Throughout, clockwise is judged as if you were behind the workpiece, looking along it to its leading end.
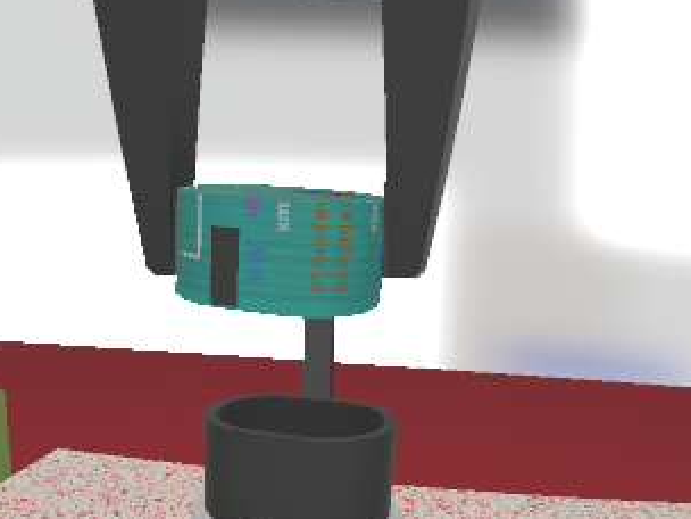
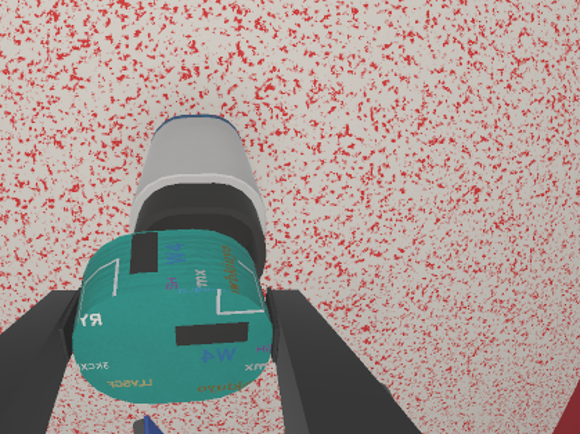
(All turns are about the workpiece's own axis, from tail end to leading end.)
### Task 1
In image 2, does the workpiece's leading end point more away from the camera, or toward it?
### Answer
Away
